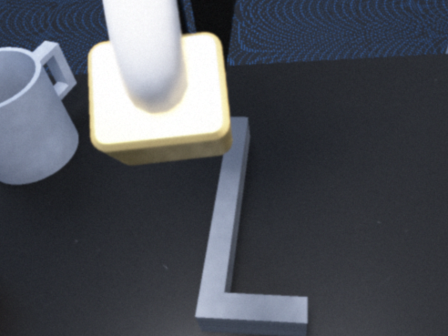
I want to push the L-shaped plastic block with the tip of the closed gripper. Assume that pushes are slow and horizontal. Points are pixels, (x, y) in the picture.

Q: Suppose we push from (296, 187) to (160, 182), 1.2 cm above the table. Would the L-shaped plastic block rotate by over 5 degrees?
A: Yes.
